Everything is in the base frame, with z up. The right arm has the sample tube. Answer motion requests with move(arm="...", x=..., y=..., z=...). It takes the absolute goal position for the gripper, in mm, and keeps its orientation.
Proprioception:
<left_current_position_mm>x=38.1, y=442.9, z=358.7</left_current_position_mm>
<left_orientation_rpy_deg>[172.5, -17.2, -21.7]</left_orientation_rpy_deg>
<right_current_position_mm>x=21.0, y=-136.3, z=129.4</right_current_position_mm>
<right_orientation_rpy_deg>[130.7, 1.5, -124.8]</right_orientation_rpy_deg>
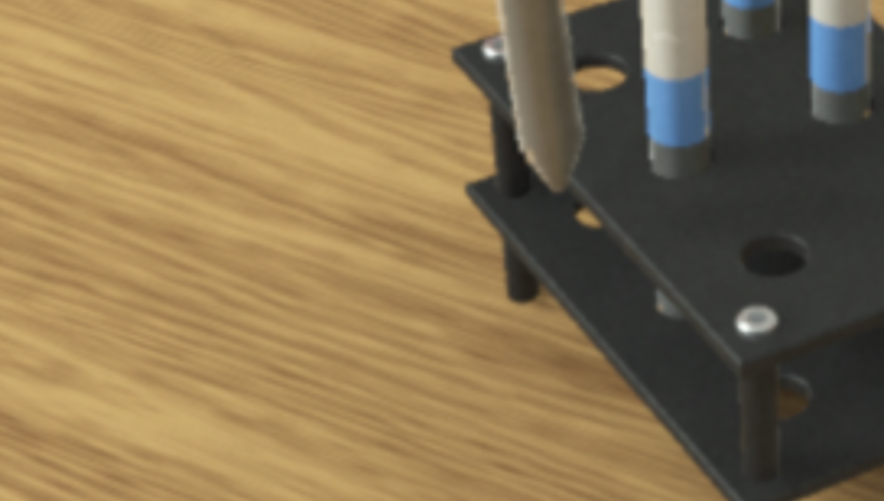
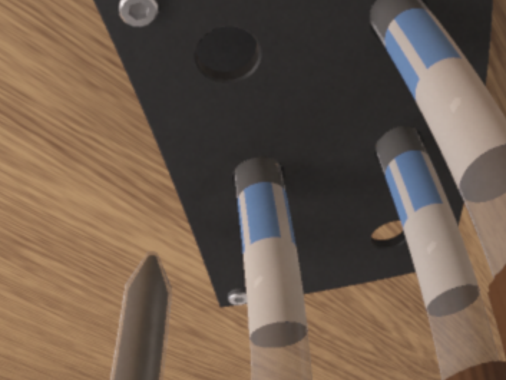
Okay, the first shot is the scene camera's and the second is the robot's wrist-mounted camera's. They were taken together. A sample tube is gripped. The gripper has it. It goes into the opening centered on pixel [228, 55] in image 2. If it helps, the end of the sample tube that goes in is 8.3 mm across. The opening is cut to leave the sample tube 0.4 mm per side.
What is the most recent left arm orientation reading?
[172.5, -17.2, -21.7]
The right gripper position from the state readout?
x=21.0, y=-136.3, z=129.4
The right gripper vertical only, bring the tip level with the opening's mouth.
move(arm="right", x=21.0, y=-136.3, z=122.1)
